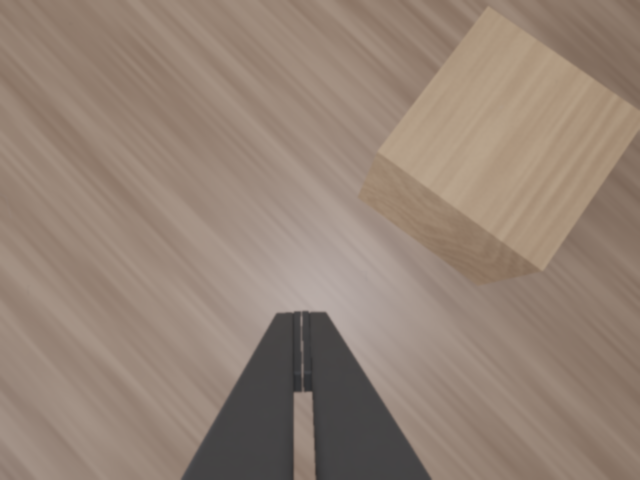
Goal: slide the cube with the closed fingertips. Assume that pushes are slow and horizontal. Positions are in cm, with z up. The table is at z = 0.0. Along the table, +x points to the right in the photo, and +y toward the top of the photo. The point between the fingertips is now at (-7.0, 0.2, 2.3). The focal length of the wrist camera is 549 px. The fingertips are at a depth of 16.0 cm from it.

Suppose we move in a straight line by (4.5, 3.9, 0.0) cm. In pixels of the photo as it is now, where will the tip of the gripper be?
(448, 189)

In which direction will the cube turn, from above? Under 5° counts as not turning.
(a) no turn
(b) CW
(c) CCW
a

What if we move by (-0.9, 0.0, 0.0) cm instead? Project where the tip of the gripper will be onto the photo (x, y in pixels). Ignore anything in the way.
(269, 319)
